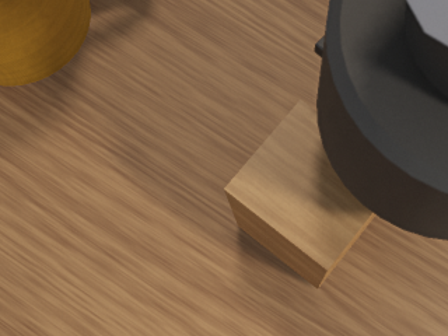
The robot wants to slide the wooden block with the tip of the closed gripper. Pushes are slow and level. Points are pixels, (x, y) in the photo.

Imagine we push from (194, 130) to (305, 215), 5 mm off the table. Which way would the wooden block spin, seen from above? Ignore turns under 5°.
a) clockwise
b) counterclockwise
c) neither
c
